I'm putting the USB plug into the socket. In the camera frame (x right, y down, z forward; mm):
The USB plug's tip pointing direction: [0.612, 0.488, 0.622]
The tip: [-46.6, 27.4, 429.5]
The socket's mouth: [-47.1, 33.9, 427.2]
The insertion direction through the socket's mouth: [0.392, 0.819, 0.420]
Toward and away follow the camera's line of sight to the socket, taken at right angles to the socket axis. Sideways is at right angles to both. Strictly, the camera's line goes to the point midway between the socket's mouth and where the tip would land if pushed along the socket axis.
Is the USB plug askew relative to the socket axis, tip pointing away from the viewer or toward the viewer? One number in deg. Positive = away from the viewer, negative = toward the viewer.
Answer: 14
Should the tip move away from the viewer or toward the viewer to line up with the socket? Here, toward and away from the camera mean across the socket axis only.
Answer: toward
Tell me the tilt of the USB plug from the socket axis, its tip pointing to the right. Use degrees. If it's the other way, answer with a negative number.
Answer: 22
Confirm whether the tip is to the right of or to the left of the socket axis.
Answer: right
